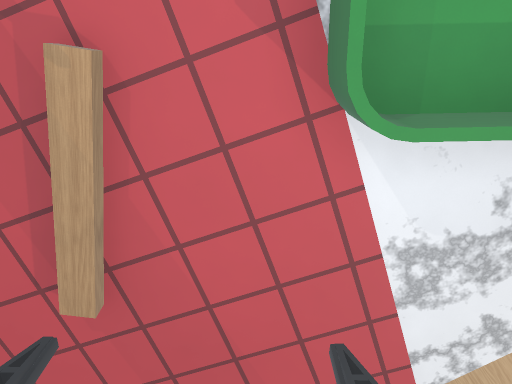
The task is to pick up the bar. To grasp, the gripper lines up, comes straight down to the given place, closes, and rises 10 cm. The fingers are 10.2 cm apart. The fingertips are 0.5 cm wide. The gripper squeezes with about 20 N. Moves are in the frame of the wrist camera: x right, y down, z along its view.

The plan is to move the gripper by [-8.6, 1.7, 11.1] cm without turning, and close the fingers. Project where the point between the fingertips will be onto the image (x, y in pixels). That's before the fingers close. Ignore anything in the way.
[98, 300]

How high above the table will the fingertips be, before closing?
0.6 cm

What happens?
It's held firmly, and lifts cleanly.

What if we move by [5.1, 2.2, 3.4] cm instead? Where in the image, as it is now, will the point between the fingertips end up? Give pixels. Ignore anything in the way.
[315, 360]

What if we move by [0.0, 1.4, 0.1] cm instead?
[195, 379]

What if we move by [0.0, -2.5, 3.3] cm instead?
[206, 260]

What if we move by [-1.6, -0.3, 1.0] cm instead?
[160, 327]
